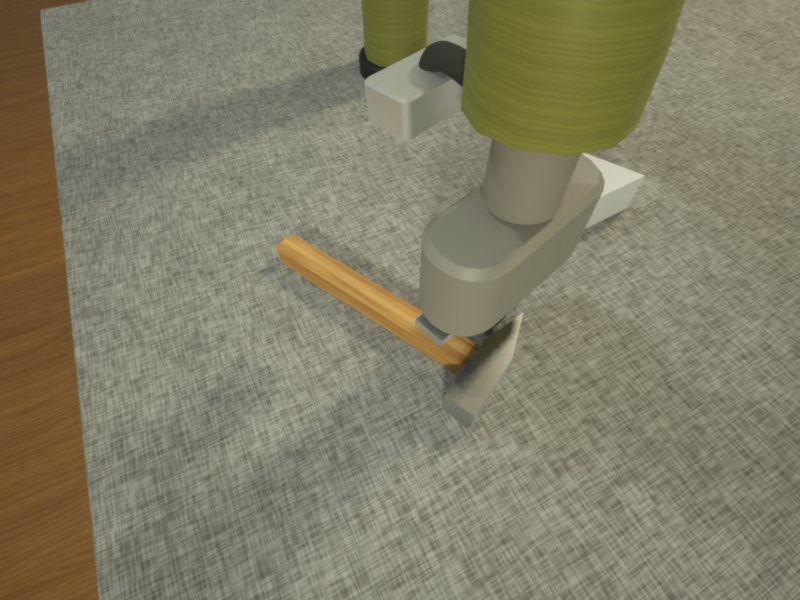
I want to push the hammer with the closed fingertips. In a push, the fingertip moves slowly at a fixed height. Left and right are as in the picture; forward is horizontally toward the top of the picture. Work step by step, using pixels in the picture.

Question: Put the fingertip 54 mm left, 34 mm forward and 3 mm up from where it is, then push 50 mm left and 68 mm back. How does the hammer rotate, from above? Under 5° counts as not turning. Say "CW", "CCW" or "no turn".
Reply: Center of mass: (469, 362)
Path: (414, 277) to (345, 353)
Looking along the push, its line passes 73 mm right of the center of mass.
Pushing on the right turns it counterclockwise.
Answer: CCW
